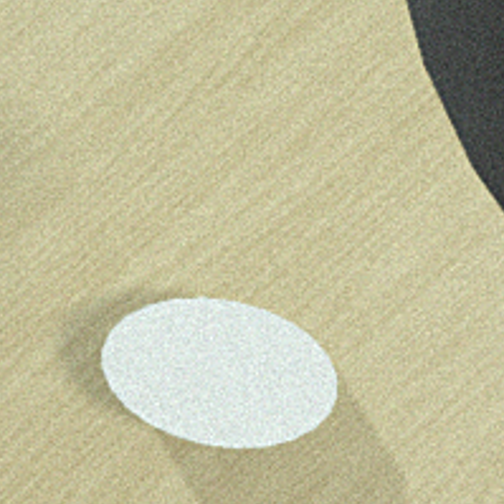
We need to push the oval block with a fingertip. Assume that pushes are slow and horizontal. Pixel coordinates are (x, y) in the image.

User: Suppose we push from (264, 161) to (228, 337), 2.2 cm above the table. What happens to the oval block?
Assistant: It slides along with almost no turn.
